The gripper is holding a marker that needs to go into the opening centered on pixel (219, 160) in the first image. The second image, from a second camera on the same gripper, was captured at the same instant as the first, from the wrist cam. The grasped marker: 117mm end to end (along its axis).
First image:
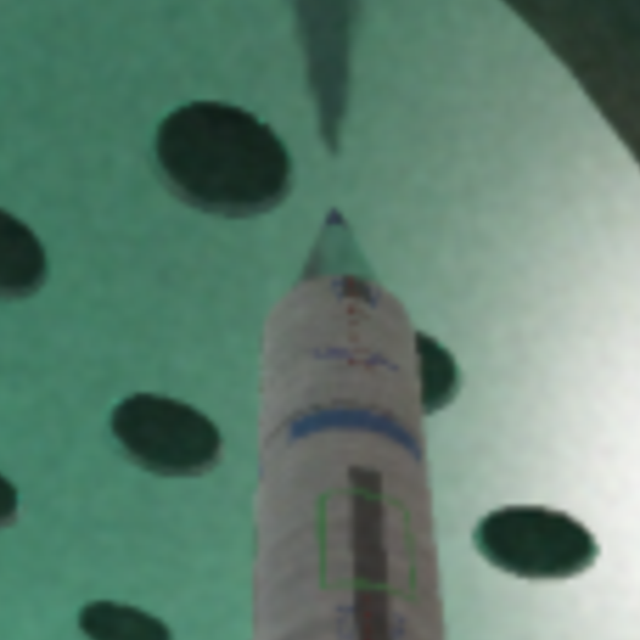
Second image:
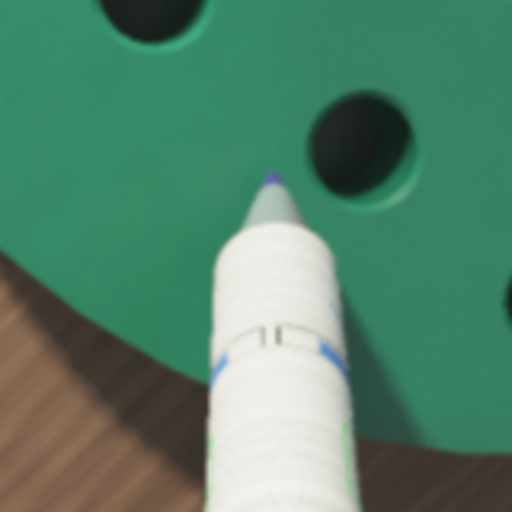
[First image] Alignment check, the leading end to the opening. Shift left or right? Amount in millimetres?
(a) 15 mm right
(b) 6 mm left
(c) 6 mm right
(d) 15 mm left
d
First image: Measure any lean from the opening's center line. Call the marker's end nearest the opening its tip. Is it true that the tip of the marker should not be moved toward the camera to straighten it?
No
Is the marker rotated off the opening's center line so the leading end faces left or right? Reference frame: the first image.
left
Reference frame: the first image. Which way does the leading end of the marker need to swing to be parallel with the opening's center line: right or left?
right
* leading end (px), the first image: (334, 214)
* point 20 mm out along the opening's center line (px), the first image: (177, 277)
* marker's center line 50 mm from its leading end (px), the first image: (342, 445)
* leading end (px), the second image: (273, 176)
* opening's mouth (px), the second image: (365, 151)
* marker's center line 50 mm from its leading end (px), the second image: (279, 359)
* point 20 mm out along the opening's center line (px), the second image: (390, 163)
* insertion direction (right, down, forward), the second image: [-0.14, -0.22, 0.97]
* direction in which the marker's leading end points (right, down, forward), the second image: [-0.04, -0.55, 0.83]
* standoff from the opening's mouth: 4 mm
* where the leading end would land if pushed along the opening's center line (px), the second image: (269, 173)
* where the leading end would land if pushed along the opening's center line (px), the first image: (341, 189)
